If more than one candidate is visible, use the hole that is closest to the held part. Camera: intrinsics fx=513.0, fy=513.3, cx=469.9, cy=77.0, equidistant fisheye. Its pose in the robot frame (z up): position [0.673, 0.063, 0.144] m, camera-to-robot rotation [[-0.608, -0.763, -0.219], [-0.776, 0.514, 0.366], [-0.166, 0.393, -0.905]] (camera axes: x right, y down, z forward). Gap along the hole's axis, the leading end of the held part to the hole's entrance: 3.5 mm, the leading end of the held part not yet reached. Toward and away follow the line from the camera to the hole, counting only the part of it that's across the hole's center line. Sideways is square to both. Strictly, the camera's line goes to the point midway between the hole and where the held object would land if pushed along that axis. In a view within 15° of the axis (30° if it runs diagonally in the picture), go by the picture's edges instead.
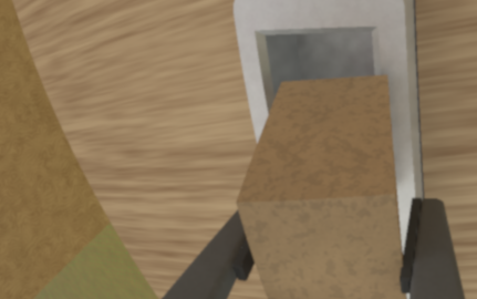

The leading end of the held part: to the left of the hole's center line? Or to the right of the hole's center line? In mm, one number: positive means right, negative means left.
8.4
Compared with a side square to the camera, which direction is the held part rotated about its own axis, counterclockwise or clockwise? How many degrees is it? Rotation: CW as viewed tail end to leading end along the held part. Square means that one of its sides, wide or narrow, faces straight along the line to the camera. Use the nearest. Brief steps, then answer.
Across its leading end, its midline runs from [292, 145] to [392, 138]
Square to the camera, that would run from [291, 136] to [392, 147]
So it's rolled about 12° counterclockwise
So: 12 degrees counterclockwise
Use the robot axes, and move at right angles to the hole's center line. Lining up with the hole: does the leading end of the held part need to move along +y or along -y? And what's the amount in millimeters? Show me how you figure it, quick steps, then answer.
Move right ≈ -8.4 mm, along [-0.89, -0.42, -0.18]
Move to the far side ≈ -6.4 mm, along [-0.44, 0.89, 0.09]
y: -8.4 × -0.42 + -6.4 × 0.89 = -2.2 mm
So: 2.2 mm -y
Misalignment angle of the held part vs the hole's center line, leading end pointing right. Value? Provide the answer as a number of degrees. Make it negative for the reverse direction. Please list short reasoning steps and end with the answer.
Leading end at [342, 142]
50 mm back along its center line: [330, 277]
If it were straight, that would be at [298, 277]
The difference has a component of 30.5 px right
At about 5.37 px/mm, that's 30.5 / 5.37 = 5.7 mm
Its tail end leans asin(5.7 / 50) = 7° that way, so its leading end points left
So: -7
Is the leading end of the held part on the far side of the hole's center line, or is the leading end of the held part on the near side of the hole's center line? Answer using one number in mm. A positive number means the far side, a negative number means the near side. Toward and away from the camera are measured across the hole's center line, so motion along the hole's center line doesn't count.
6.4
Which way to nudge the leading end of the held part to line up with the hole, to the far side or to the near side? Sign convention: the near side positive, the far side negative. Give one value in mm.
6.4
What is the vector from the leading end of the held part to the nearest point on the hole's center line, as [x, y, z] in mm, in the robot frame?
[10.3, -2.3, 1.0]
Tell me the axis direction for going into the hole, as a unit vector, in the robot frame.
[0.13, 0.16, -0.98]
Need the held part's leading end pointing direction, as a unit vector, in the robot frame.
[0.20, 0.26, -0.94]
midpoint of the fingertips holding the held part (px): [344, 201]
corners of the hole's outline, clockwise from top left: [262, 37], [370, 34], [382, 165], [284, 165]
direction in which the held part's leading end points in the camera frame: [-0.17, -0.39, 0.90]
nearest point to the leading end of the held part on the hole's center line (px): [320, 110]
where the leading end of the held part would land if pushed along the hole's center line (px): [344, 135]
